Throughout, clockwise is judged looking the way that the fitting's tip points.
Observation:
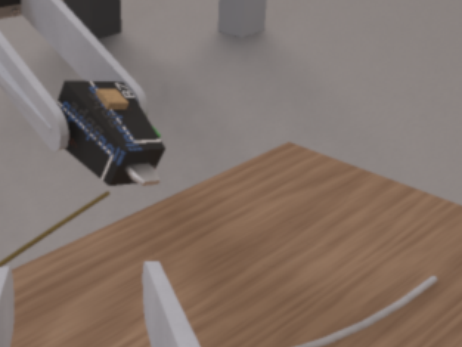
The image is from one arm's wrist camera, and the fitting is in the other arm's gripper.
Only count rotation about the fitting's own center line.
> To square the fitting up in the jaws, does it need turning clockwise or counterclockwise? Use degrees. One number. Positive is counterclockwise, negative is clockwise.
-16
